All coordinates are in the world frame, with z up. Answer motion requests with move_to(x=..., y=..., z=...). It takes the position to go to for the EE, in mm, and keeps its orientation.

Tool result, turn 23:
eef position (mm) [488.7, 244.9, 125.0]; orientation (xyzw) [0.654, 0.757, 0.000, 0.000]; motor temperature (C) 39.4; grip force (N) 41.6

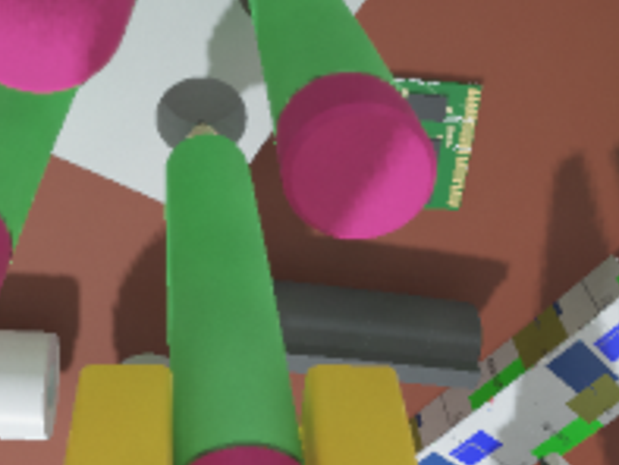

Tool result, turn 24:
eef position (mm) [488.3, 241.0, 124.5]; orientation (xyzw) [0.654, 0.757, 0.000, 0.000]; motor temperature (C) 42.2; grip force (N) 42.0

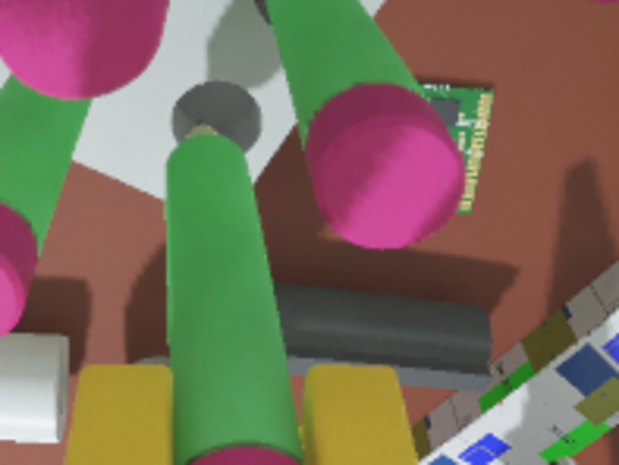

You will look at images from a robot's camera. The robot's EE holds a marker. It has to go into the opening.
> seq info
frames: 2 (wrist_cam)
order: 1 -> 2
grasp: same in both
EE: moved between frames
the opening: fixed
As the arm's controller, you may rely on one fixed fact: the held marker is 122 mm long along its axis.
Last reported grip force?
42.0 N
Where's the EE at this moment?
[488.3, 241.0, 124.5]
